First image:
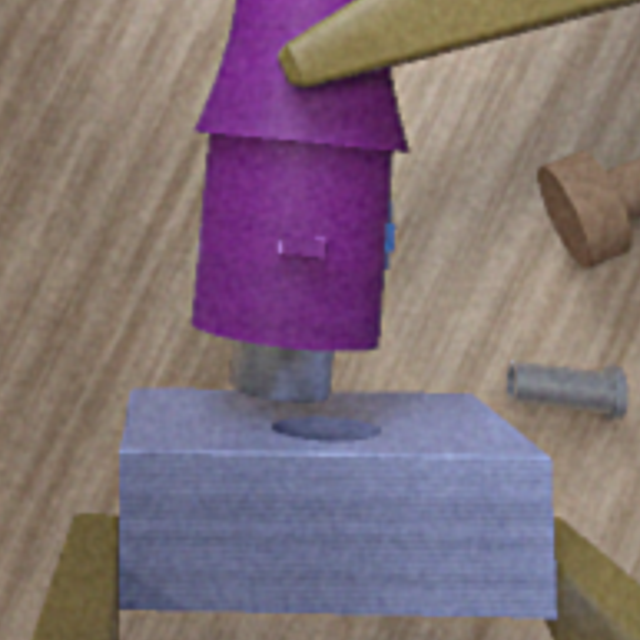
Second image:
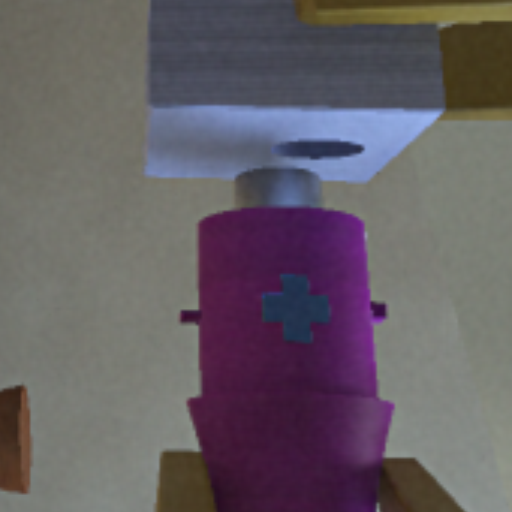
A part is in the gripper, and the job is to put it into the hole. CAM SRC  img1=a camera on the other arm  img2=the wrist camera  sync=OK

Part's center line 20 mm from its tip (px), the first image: [293, 220]
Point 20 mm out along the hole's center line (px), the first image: [324, 249]
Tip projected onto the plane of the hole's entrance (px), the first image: [279, 419]
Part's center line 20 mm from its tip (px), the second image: [284, 327]
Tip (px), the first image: [279, 391]
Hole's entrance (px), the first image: [326, 428]
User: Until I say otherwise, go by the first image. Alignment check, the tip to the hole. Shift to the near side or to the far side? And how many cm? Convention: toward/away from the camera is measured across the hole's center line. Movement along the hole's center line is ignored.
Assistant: 0.44 cm to the near side
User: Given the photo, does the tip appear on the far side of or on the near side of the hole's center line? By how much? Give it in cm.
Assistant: 0.44 cm to the far side
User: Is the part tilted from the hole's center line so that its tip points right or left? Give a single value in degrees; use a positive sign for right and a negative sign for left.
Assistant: -5
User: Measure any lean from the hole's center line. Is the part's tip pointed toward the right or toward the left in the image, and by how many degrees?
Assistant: Toward the left, 5°
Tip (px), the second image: [277, 178]
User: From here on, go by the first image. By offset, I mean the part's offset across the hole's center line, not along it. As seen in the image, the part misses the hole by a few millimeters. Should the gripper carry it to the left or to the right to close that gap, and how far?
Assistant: To the right, 5.4 mm
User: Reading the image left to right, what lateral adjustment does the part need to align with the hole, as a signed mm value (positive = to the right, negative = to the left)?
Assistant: +5.4 mm
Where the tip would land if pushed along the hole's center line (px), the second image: [276, 156]
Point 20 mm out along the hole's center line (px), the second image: [324, 303]
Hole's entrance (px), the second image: [317, 149]
